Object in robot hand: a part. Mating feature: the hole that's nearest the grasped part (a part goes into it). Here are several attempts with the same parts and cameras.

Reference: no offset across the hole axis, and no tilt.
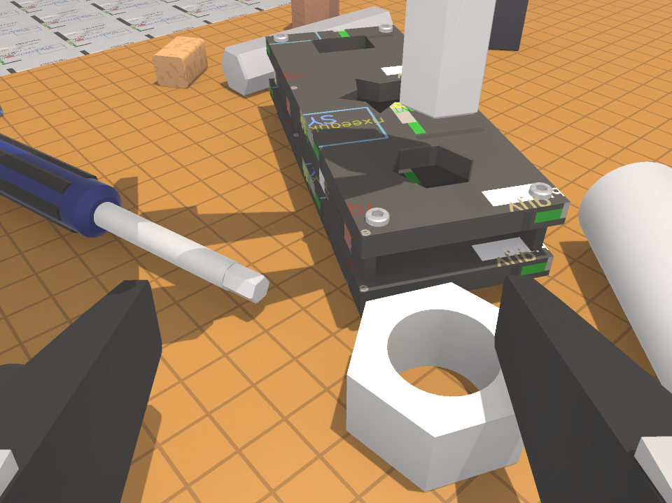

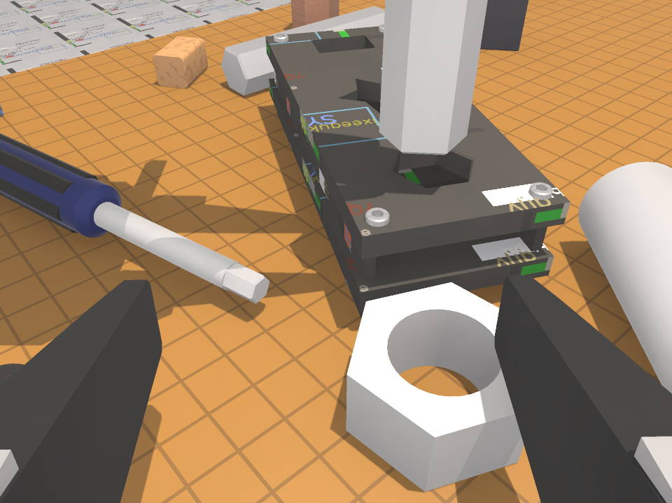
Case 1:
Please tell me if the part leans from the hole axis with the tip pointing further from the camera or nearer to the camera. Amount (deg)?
0 degrees
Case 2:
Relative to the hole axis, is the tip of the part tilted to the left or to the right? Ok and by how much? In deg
0 degrees
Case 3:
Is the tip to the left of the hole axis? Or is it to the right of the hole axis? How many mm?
Left, 3.6 mm
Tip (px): [422, 137]
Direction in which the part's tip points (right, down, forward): [0.00, 0.77, 0.64]

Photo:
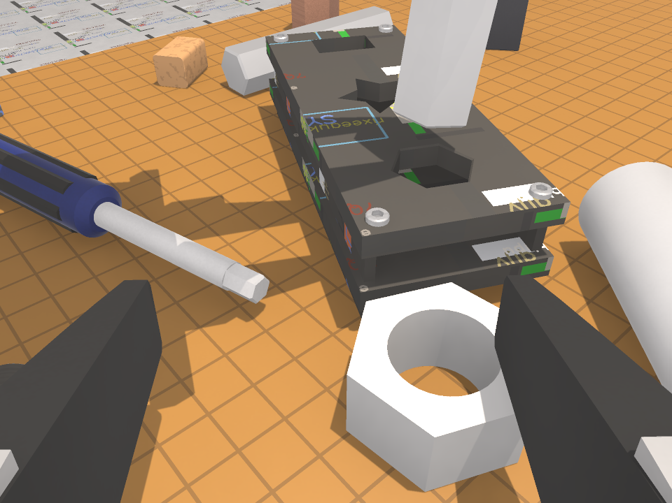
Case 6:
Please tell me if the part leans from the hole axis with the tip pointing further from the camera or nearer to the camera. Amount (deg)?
Nearer, 4 degrees
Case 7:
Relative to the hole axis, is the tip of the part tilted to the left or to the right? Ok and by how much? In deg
Left, 5 degrees
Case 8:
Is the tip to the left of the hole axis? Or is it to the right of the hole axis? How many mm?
Left, 2.1 mm
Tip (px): [431, 113]
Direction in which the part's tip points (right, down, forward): [-0.11, 0.79, 0.60]
